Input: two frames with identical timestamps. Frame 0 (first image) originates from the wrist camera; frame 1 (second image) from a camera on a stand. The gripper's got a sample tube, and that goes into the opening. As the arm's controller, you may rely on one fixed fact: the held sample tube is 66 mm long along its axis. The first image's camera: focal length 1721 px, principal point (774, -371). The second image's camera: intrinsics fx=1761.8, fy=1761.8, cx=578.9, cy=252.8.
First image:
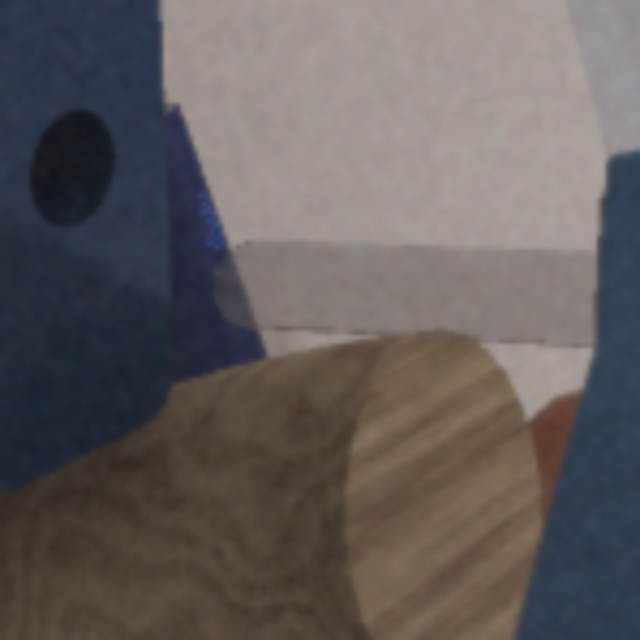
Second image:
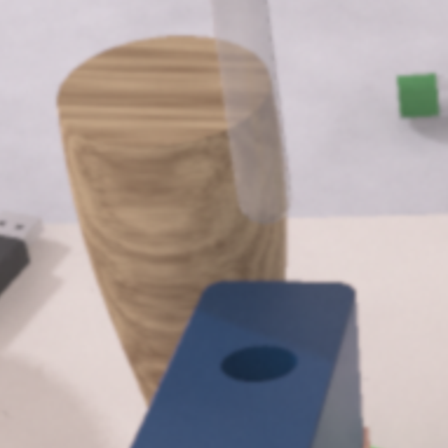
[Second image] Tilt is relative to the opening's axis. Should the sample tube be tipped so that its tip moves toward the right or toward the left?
Its tip should move toward the left.
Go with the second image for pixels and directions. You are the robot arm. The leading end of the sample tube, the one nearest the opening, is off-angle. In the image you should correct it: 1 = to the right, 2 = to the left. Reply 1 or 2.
2
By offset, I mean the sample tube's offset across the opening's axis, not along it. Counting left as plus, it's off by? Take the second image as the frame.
-3.2 mm
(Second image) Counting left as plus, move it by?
3.2 mm
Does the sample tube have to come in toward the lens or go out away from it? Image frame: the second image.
in
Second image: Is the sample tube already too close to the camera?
No
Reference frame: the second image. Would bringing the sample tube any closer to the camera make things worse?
No
